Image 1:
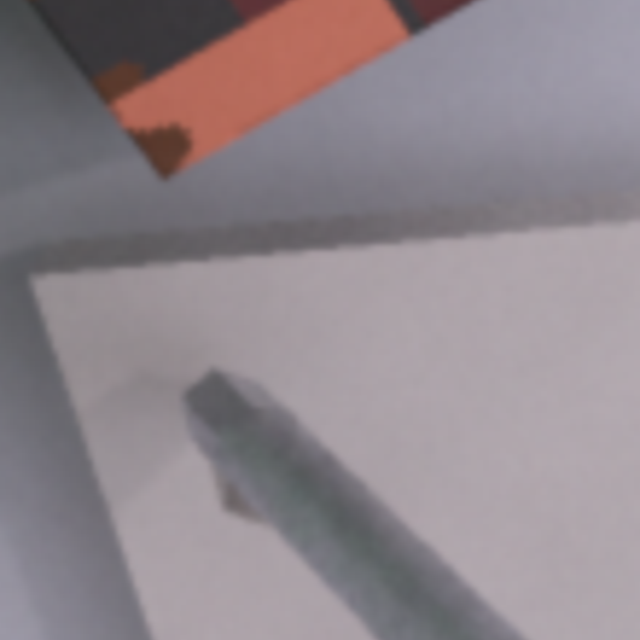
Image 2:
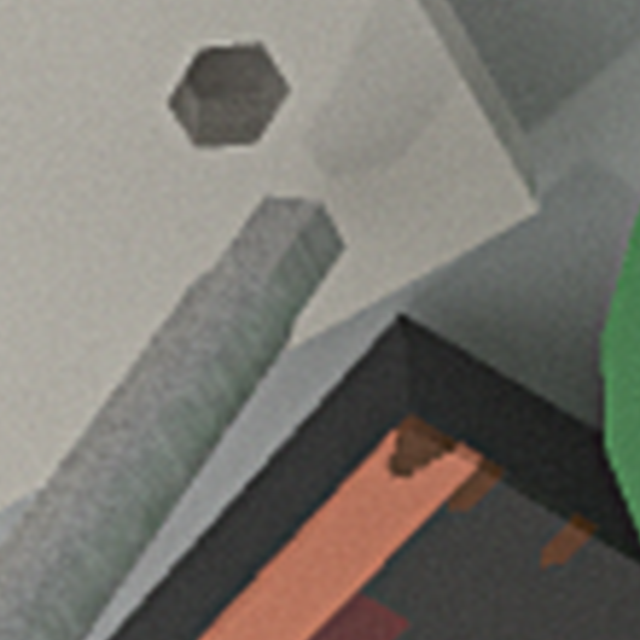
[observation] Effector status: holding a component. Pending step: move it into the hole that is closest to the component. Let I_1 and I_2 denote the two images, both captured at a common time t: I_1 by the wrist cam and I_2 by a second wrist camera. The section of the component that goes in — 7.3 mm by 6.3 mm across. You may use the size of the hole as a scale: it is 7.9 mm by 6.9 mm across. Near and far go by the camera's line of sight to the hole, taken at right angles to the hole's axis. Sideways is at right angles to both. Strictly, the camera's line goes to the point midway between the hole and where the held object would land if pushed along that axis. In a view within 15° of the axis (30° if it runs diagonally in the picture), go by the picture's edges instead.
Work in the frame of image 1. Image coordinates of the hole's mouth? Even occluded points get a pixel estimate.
[258, 484]

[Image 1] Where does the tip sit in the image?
[223, 409]

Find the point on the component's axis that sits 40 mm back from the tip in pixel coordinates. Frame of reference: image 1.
[409, 598]

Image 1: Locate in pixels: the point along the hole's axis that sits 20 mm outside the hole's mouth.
[245, 564]

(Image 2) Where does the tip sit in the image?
[292, 238]

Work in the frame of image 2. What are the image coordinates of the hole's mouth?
[228, 96]

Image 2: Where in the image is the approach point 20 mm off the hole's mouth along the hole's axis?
[226, 221]

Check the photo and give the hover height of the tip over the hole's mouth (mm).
7 mm

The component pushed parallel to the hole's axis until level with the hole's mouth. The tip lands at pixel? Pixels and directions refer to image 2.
[291, 195]

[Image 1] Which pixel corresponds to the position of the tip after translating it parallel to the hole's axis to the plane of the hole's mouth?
[228, 386]

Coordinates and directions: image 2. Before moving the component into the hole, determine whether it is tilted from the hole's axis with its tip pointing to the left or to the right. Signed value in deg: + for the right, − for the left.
20.1

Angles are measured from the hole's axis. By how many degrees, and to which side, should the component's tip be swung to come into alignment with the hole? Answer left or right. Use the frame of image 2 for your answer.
20.1 degrees, left

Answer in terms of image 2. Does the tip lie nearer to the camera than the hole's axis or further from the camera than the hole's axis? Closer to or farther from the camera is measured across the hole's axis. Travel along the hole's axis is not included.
Further

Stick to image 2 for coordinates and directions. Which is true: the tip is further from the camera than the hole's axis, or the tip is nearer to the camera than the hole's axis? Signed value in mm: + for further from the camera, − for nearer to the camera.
8

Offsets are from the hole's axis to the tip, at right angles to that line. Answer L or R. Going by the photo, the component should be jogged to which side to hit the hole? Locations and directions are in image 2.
L

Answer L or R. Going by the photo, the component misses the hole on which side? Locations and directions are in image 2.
R

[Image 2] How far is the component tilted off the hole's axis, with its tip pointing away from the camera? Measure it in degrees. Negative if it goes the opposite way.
-4.1

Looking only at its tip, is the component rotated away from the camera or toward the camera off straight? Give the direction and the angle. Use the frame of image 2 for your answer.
Toward the camera, 4.1°

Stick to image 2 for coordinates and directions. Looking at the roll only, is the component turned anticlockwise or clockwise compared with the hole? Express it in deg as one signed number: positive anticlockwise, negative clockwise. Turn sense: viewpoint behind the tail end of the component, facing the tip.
-1.8
